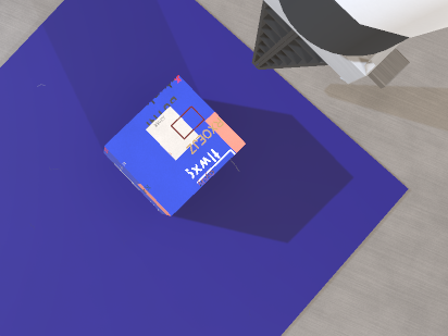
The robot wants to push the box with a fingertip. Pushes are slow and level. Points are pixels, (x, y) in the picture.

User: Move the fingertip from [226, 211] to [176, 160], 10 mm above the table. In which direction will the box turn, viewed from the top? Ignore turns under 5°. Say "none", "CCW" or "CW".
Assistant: none
